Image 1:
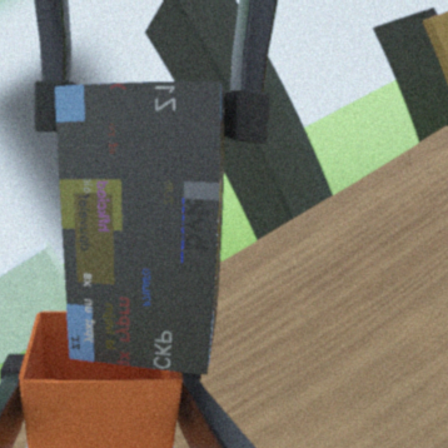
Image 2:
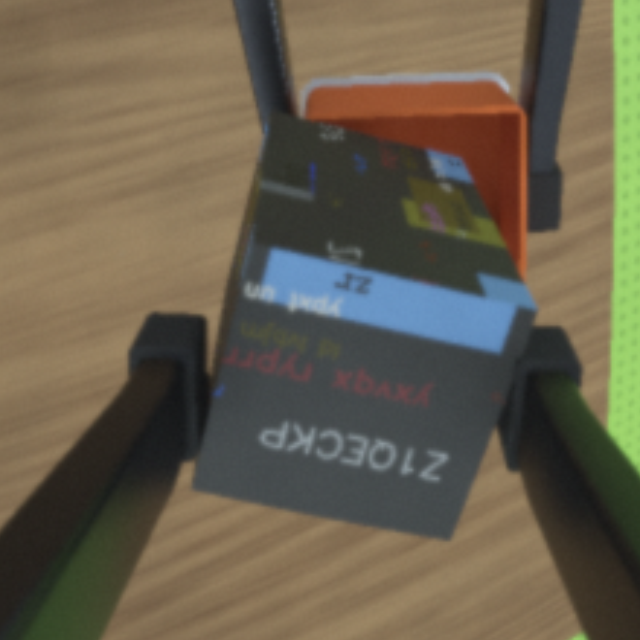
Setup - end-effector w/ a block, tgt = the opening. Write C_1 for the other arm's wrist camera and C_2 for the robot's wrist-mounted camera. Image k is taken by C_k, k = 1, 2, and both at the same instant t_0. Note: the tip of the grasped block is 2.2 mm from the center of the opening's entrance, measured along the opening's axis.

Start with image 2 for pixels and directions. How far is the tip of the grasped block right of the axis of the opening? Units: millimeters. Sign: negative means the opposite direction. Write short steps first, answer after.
Tip at (340, 224), opening at (417, 218)
Gap along the axis ≈ 2.2 mm
Pushed straight in, it lands at (340, 221)
Its miss has a component of 76.2 px left
Scale that way ≈ 4.5 px/mm
Offset = 76.2 / 4.5 = 16.9 mm
So: -16.9

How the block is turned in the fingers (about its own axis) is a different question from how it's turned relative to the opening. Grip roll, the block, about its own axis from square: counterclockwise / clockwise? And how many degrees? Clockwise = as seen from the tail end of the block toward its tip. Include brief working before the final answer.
Across its tip, its midline runs from (246, 201) to (432, 246)
Square in the fingers, that would run from (244, 222) to (436, 226)
So it's rolled about 13° clockwise
So: Clockwise, 13°

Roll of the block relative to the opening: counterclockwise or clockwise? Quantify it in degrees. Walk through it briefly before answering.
Across its tip, its midline runs from (246, 201) to (432, 246)
Matched to the opening, that would run from (244, 229) to (436, 219)
So it's rolled about 17° clockwise
So: Clockwise, 17°

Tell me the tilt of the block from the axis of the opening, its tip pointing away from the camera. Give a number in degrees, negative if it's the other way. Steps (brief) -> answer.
Tip at (340, 224)
50 mm back along its center line: (350, 320)
If it were straight, that would be at (341, 312)
The difference has a component of 9.0 px away from the camera
At about 5.26 px/mm, that's 9.0 / 5.26 = 1.7 mm
Its tail end leans asin(1.7 / 50) = 2° that way, so its tip points toward the camera
So: -2

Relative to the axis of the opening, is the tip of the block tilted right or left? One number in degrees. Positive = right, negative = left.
-2

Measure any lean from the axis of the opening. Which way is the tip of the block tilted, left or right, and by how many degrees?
Left, 2 degrees
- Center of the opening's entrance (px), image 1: (100, 341)
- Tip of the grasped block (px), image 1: (150, 335)
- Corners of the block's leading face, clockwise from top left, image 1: (107, 306), (216, 316), (207, 375), (69, 358)
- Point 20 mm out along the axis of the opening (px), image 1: (100, 287)
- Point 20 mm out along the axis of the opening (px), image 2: (424, 247)
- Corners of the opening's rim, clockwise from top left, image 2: (307, 119), (521, 111), (519, 309), (317, 318)
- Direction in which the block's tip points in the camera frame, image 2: [-0.04, -0.32, 0.95]
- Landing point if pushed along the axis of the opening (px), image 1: (150, 341)
